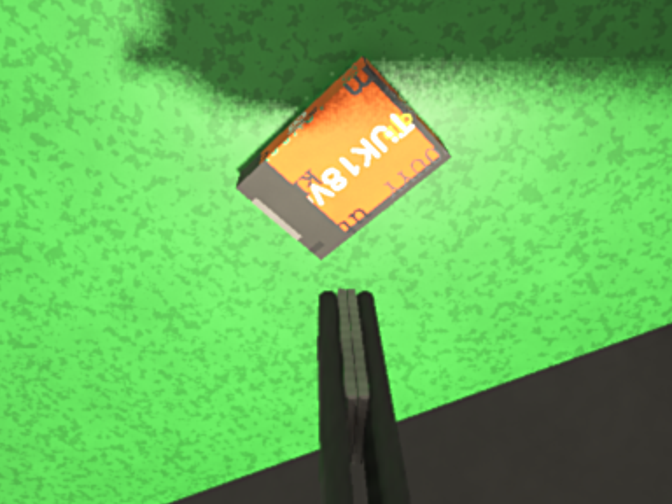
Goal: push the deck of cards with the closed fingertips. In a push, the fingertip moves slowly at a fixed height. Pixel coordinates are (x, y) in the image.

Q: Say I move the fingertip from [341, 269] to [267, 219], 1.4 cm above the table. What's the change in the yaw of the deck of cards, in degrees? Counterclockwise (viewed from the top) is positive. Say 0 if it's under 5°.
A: -38
